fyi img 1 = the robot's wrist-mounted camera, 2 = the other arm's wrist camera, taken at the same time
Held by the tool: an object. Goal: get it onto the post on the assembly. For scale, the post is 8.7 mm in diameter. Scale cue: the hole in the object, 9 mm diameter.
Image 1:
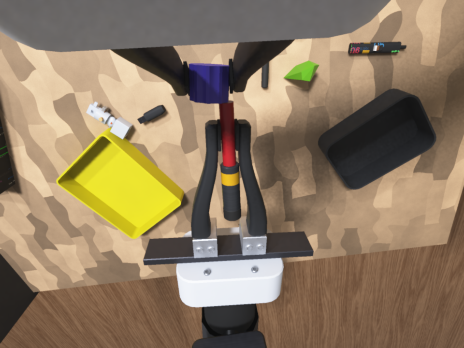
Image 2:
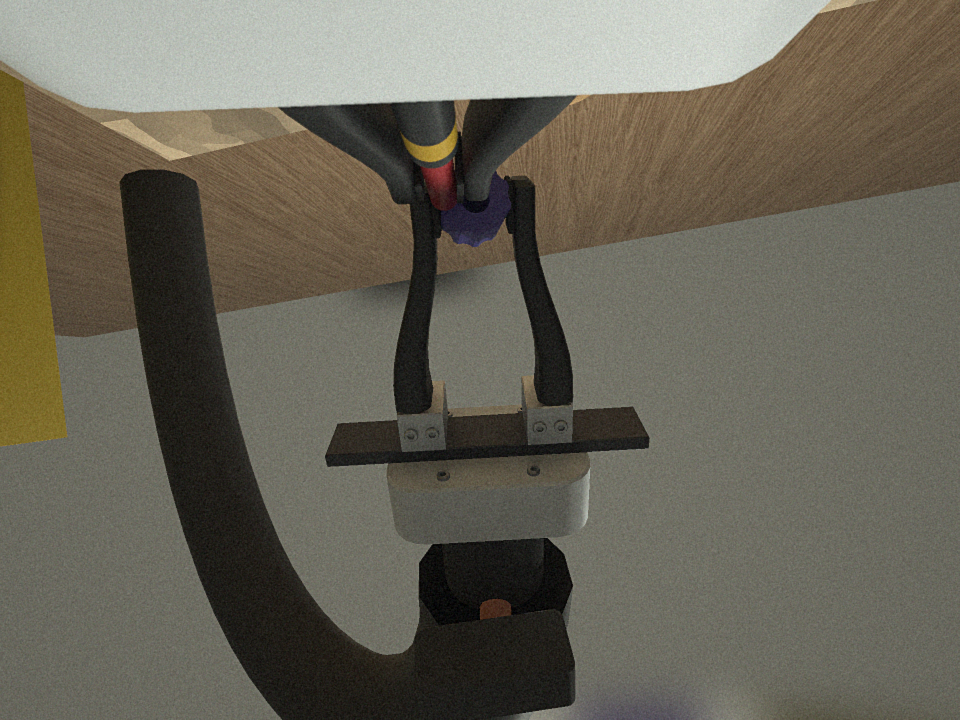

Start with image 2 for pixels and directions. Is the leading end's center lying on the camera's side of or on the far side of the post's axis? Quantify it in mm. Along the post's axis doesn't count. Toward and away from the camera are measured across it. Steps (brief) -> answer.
Image 2: leading end at [475, 198], post at [444, 196]
Image 1: leading end at [209, 100], post at [226, 101]
Let g be the gap along the axis, d the offset away from image 2's camera, and s the offset to the right in image 2
s ≈ 9.4 mm
In image 2 it looks 2.6 mm out along the axis: 0.31 g - 0.95 d + 0.08 s = 2.6
In image 1 it looks 1.4 mm out along the axis: 0.98 g + 0.2 d + 0.01 s = 1.4
Solving: g = 1.6 mm, d = -1.4 mm
=> Camera's side, 1.4 mm
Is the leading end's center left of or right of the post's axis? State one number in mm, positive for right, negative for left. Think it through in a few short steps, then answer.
Leading end at [475, 198], post at [444, 196]
Gap along the axis ≈ 1.7 mm
Pushed straight on, it lands at [475, 196]
Its miss has a component of 30.7 px right
Scale that way ≈ 3.25 px/mm
Offset = 30.7 / 3.25 = 9.4 mm
=> 9.4
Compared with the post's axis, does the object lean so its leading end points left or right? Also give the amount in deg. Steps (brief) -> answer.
Leading end at [475, 198]
10 mm back along its center line: [473, 207]
If it were straight, that would be at [476, 208]
The difference has a component of 2.9 px left
At about 3.04 px/mm, that's 2.9 / 3.04 = 1.0 mm
Its back end leans asin(1.0 / 10) = 6° that way, so its leading end points right
=> Right, 6°
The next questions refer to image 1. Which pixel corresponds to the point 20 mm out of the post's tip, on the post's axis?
[223, 64]
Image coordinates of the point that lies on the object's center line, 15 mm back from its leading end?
[209, 72]
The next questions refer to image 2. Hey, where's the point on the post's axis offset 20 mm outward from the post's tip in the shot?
[448, 215]
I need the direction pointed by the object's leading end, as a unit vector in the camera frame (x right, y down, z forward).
[0.09, 0.02, -1.00]
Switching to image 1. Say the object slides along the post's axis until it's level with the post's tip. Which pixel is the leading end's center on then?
[209, 103]
